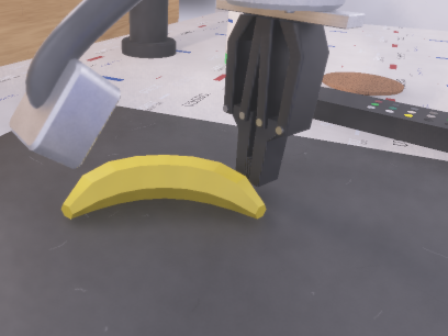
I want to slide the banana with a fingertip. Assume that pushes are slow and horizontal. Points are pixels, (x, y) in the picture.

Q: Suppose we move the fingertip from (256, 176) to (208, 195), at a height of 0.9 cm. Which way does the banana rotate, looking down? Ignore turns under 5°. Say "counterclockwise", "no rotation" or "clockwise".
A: clockwise

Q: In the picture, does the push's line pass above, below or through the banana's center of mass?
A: Below it

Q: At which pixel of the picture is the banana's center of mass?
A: (164, 183)

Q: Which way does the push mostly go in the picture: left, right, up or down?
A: left
